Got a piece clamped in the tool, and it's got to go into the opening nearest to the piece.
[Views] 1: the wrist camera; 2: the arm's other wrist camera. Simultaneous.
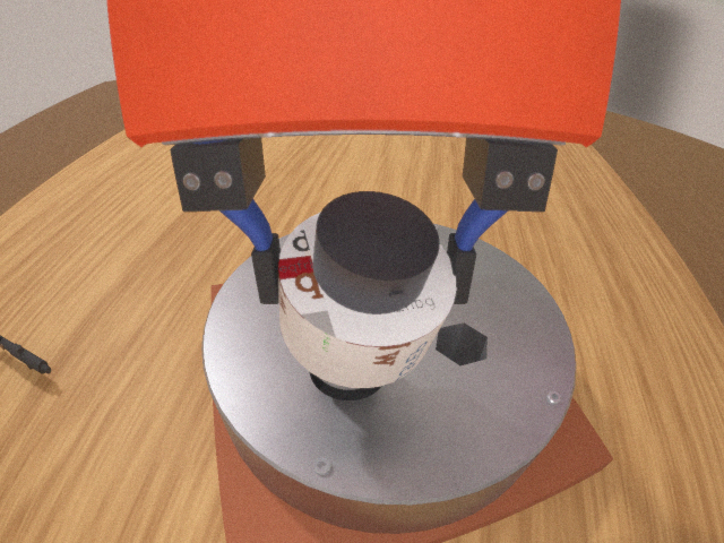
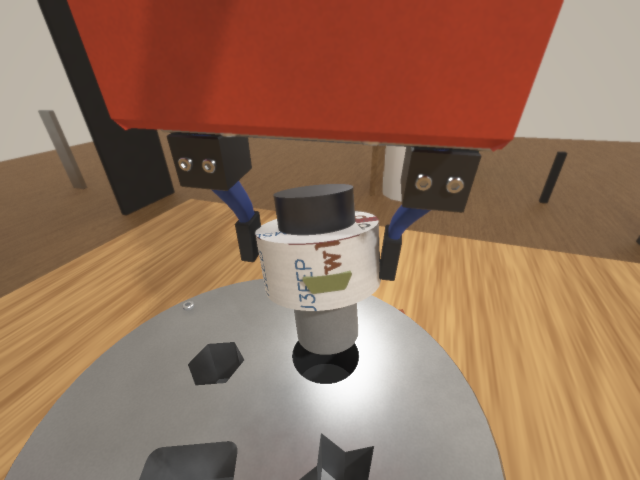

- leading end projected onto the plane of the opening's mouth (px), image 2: [328, 349]
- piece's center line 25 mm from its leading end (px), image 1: [355, 320]

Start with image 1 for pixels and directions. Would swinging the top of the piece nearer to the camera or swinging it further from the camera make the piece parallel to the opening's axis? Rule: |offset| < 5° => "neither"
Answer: further
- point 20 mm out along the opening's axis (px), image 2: [325, 321]

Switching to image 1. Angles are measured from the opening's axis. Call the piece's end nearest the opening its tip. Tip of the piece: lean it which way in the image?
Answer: Right

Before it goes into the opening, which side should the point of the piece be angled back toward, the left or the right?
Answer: It should be angled back toward the right.
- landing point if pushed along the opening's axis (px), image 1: [346, 372]
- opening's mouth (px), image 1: [348, 367]
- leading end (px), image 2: [328, 335]
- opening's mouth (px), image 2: [325, 353]

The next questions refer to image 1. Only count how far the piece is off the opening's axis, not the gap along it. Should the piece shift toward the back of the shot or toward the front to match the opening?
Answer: Toward the back

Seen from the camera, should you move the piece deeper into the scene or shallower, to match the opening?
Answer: Deeper
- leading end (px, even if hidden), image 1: [346, 357]
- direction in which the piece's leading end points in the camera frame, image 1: [-0.16, 0.64, 0.76]
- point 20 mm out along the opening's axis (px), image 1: [349, 332]
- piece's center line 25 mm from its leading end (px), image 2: [323, 284]

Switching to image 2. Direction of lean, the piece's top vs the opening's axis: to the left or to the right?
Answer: left
